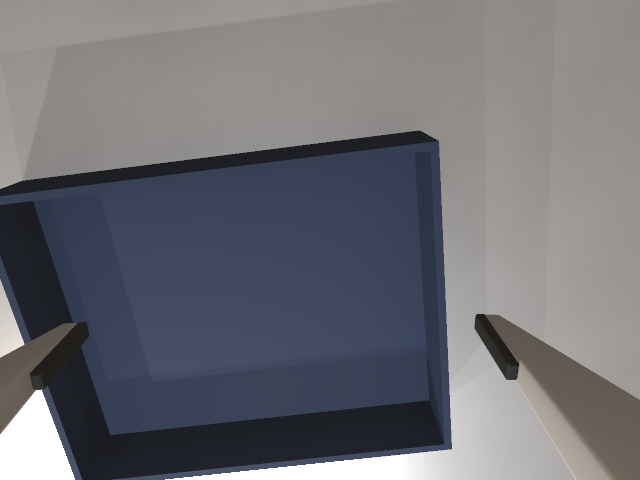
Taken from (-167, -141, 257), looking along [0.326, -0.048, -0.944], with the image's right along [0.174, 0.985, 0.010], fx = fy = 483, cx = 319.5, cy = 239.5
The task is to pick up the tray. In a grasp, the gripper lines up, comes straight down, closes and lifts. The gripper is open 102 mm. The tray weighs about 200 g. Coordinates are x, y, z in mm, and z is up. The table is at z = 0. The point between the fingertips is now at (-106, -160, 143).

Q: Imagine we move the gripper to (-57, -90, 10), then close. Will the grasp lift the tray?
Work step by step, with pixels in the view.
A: Open fingertips: (347, 264) and (532, 261)
Their height above the table: 10 mm
Way in: clear.
The fingers overlap it by 31 mm from their tips.
Width at the pads: 4 mm
Once gripped, the pads press on it about 5° from head-on.
Weight: about 200 g
Center of mass: (243, 310), 106 mm horizontally from the middle of where it's gripped
The pads can hold that.
Answer: Yes.
